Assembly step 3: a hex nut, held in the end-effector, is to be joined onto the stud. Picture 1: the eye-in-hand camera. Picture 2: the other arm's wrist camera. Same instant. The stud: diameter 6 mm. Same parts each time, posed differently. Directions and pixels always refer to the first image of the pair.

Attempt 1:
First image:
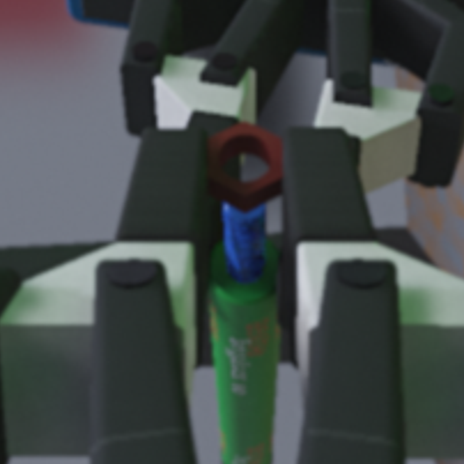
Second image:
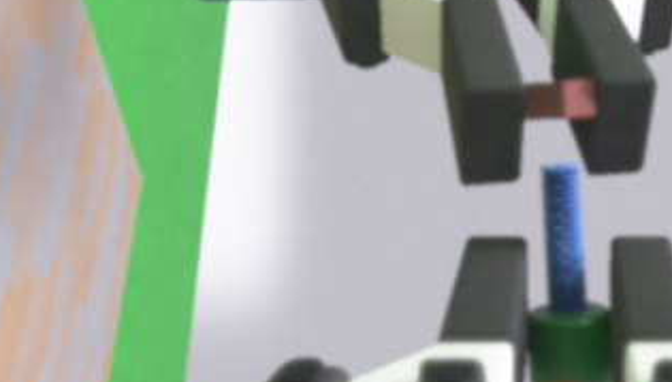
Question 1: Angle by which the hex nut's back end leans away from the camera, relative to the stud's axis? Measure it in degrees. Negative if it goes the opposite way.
0
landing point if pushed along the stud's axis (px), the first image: x=245, y=201

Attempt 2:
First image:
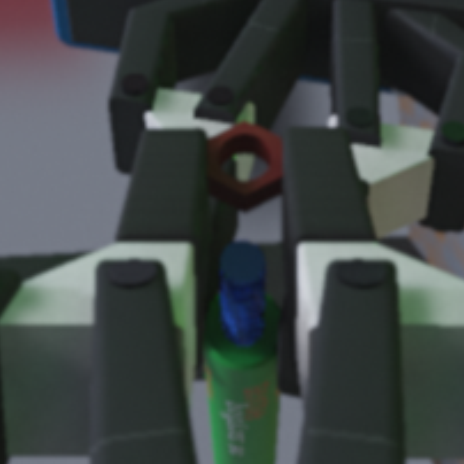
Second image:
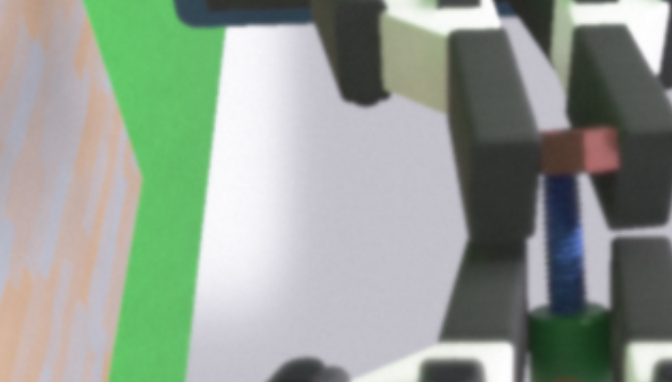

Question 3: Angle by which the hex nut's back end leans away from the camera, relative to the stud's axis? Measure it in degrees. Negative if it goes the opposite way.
1
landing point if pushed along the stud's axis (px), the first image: x=245, y=177

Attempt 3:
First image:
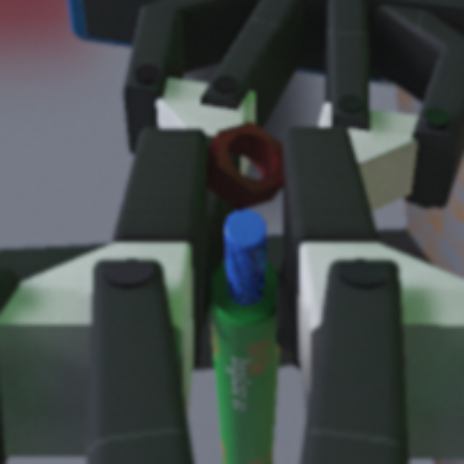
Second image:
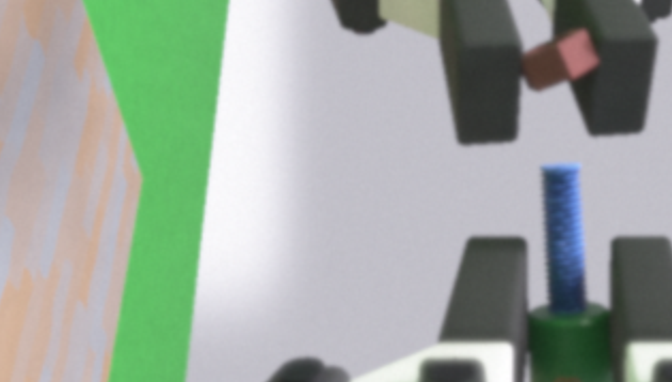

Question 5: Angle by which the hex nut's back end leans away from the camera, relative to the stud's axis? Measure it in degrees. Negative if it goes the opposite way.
5
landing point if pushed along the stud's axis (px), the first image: x=238, y=220

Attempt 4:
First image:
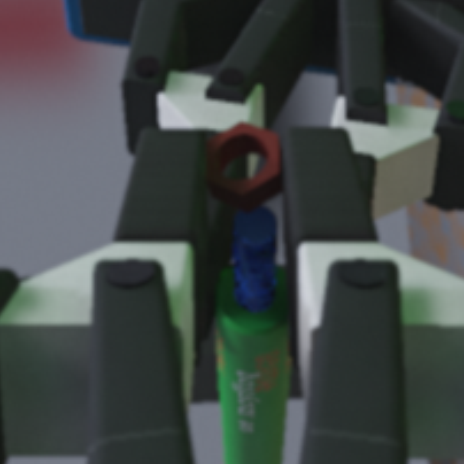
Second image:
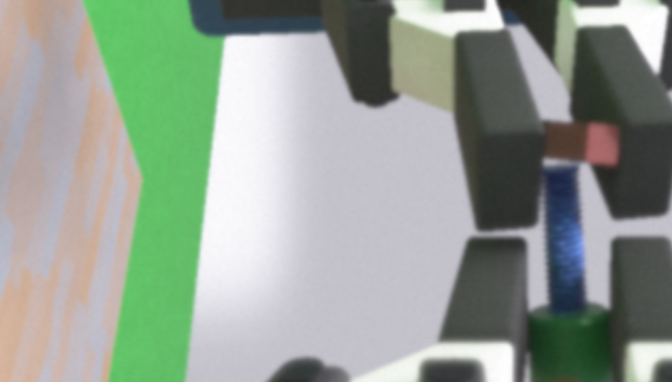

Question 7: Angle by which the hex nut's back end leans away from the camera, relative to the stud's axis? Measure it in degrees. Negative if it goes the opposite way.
-1
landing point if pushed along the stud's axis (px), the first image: x=248, y=180

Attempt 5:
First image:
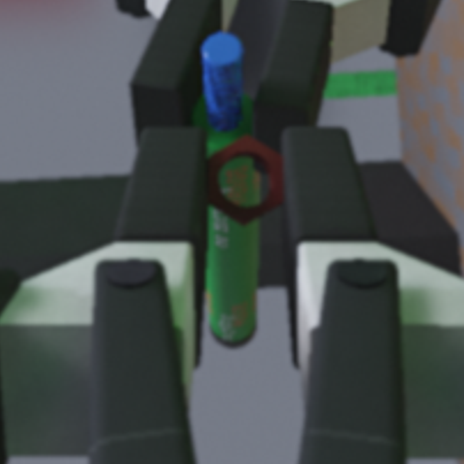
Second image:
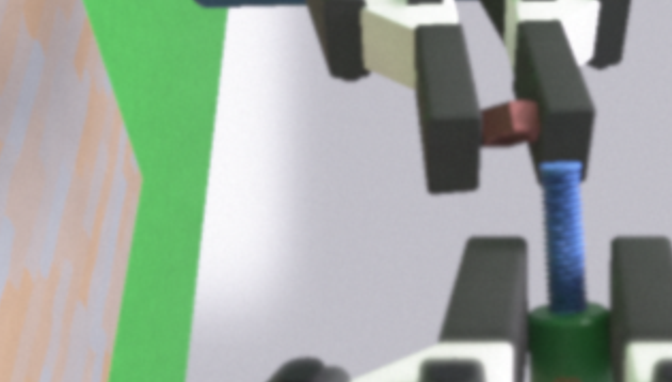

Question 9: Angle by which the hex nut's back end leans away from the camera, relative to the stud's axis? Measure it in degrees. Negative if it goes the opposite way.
-19
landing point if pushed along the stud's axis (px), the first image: x=243, y=192

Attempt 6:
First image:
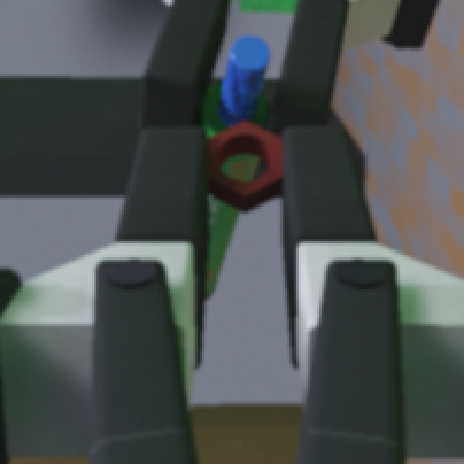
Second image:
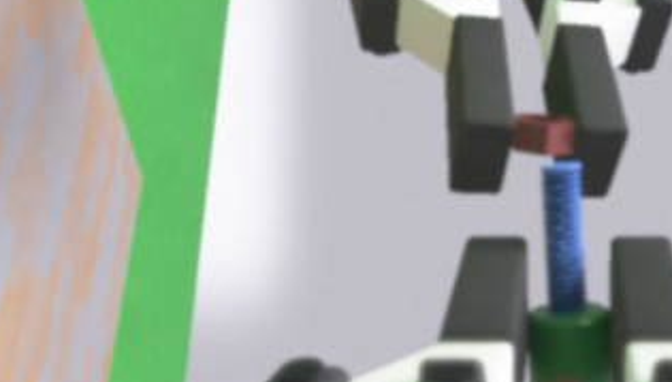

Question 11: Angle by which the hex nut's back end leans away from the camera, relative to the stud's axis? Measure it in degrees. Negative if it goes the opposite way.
7
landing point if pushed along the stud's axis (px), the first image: x=244, y=180
